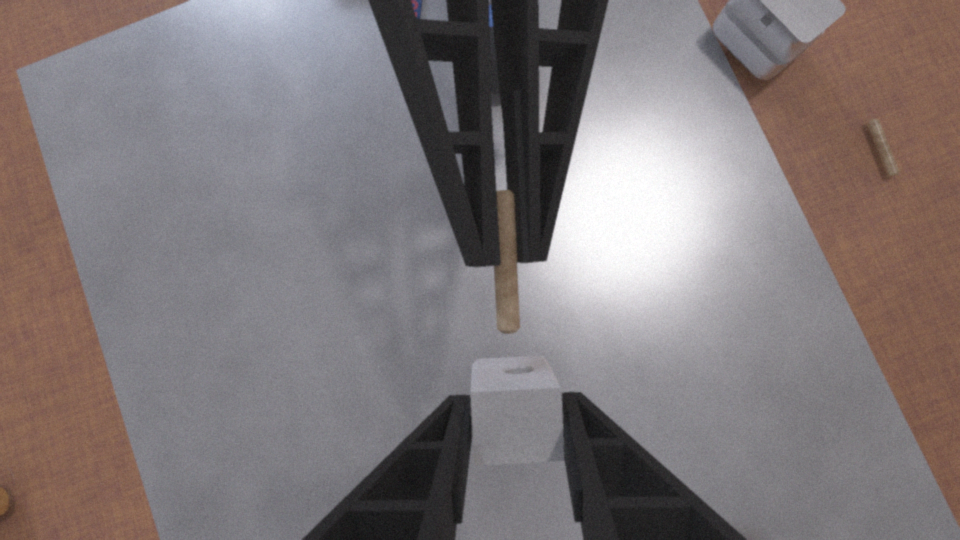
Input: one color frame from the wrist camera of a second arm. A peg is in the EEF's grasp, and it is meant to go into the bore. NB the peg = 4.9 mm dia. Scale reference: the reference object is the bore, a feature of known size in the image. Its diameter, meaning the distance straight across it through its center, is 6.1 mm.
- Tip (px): x=508, y=332
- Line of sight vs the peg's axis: 80°
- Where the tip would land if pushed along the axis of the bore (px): x=510, y=373
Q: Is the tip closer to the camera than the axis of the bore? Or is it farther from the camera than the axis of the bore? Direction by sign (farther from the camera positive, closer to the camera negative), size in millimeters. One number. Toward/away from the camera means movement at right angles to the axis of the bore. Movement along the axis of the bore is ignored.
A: -3.0
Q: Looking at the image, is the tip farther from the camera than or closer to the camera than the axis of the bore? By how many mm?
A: Closer, 3.0 mm
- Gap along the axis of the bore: 8.6 mm
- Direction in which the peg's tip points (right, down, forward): [0.05, 1.00, 0.07]
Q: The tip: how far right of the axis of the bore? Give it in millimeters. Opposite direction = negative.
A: -1.6
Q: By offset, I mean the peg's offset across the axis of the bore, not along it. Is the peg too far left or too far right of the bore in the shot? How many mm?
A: Left, 1.6 mm
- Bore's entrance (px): x=518, y=369
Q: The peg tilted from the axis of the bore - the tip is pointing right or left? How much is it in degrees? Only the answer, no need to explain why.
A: 0°
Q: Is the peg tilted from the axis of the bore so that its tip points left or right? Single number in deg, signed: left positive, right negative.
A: 0
